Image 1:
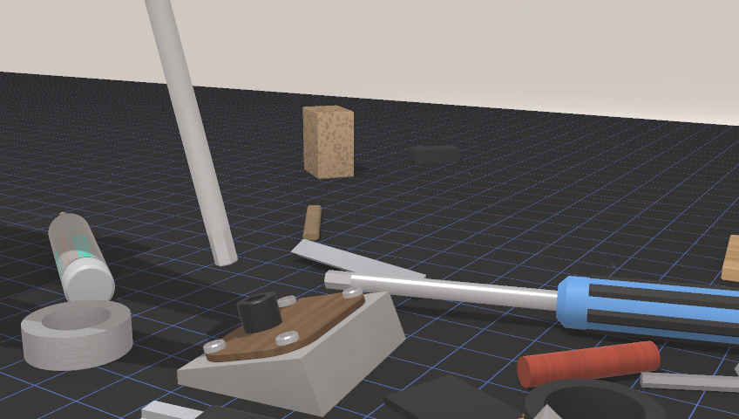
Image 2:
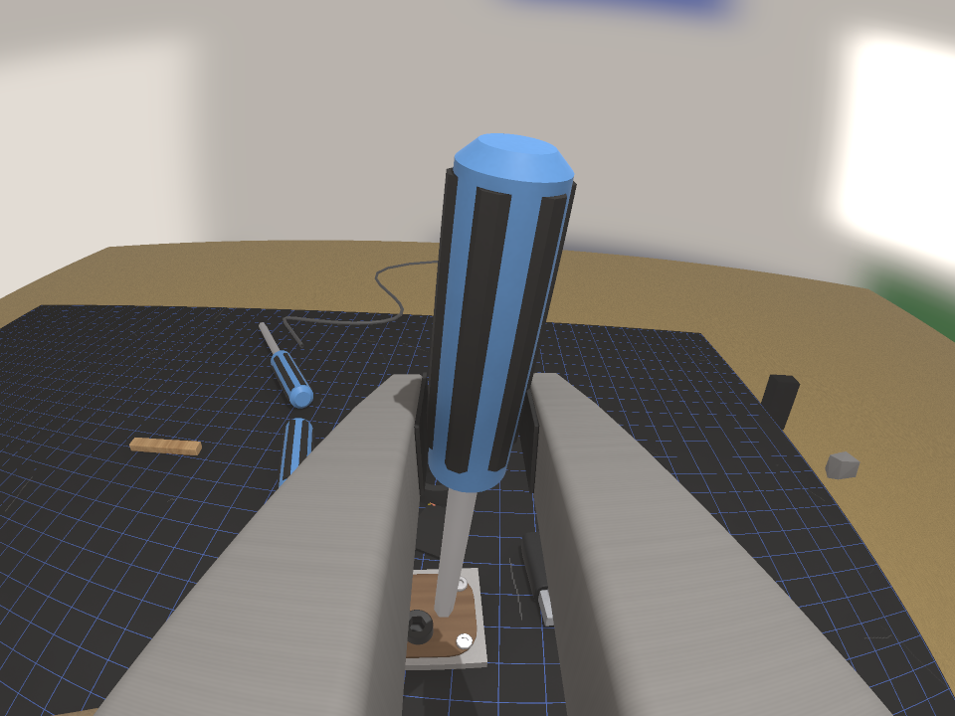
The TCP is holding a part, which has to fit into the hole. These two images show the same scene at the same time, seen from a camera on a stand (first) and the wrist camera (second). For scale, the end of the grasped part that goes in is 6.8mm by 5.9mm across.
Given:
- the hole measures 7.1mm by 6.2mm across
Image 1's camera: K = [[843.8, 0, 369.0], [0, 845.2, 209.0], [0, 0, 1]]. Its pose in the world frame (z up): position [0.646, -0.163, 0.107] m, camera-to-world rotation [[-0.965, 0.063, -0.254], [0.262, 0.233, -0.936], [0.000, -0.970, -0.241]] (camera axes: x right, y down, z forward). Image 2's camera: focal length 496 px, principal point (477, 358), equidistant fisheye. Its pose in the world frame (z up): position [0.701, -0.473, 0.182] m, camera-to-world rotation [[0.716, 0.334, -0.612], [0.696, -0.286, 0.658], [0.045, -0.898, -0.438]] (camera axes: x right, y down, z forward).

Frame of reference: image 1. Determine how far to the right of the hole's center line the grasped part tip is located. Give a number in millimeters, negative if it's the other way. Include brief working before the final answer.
Tip at (227, 263), hole at (255, 298)
Gap along the axis ≈ 13.9 mm
Pushed straight in, it lands at (239, 308)
Its miss has a component of 18.4 px to the left
Scale that way ≈ 3.38 px/mm
Offset = 18.4 / 3.38 = 5.4 mm
Final answer: -5.4
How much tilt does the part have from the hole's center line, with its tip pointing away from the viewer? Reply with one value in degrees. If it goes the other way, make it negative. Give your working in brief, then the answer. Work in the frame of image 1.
If it were straight, the part would be seen about 82° from end-on
It's seen about 78° from end-on
Its back end leans 82 - 78 = 4° toward the viewer, so its tip points away from the viewer
Final answer: 4
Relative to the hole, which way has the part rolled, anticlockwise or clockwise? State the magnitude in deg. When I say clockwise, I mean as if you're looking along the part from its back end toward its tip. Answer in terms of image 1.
Clockwise, 4°
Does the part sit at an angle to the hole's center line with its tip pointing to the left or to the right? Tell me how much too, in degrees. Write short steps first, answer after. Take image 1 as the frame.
Tip at (227, 263)
50 mm back along its center line: (182, 94)
If it were straight, that would be at (180, 95)
The difference has a component of 1.7 px to the right
At about 3.59 px/mm, that's 1.7 / 3.59 = 0.5 mm
Its back end leans asin(0.5 / 50) = 1° that way, so its tip points to the left
Final answer: Left, 1°
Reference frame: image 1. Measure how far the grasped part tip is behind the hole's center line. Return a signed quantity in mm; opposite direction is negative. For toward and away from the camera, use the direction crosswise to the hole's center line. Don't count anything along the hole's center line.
-8.2
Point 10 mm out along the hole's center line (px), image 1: (247, 266)
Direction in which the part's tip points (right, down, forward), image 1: [0.22, 0.96, 0.19]
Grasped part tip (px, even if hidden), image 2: (443, 609)
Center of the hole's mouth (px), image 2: (417, 623)
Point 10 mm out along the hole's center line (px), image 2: (416, 615)
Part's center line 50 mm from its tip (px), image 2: (454, 541)
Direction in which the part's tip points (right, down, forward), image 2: [-0.12, 0.78, 0.62]
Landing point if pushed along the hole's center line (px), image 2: (443, 621)
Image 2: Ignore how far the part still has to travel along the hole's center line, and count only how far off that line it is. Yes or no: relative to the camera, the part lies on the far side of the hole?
Yes
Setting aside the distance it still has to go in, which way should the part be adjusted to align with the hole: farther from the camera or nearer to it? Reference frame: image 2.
Nearer
